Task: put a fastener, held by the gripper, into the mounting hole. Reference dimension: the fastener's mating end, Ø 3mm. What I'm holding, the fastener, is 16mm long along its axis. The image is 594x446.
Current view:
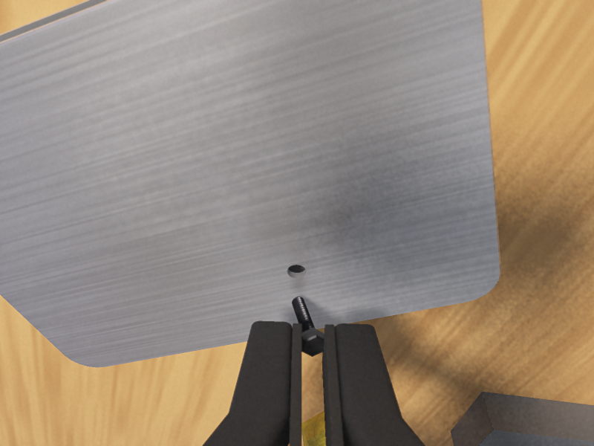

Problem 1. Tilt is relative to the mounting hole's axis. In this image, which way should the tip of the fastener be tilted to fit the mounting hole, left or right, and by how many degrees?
Right, 12.3 degrees
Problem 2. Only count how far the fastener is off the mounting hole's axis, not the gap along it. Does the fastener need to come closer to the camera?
Yes.
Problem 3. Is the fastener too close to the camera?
No.
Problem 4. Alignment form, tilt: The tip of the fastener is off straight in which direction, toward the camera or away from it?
The tip is off straight by 15.9° away from the camera.
